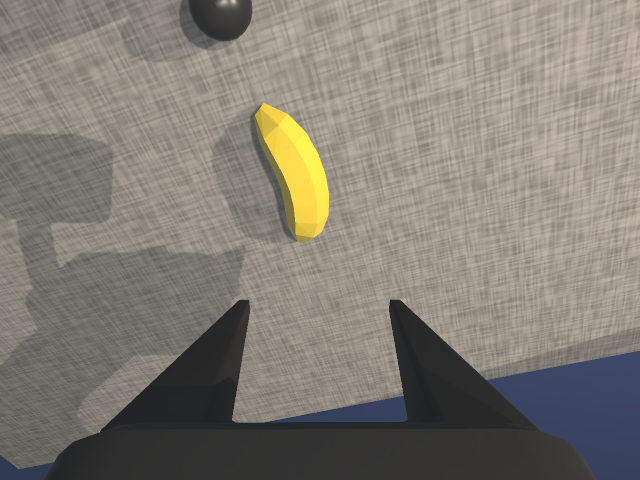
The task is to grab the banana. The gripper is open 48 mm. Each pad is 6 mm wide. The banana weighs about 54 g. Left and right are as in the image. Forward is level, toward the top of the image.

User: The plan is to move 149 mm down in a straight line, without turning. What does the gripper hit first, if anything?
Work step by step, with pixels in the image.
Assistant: Path of the gripper's tip: (319, 304) to (319, 159)
Height above the table: 163 mm to 14 mm
After 136 mm, a finger hits the banana at (282, 169).
Answer: The banana
